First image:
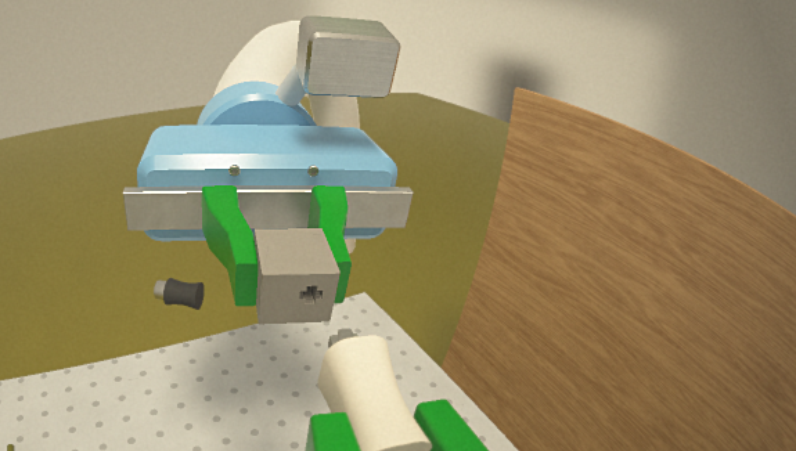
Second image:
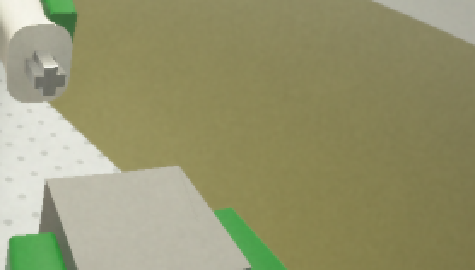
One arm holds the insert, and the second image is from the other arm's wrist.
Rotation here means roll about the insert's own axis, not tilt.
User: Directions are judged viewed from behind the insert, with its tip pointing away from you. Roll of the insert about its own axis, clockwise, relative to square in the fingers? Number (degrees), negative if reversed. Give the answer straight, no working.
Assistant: 0
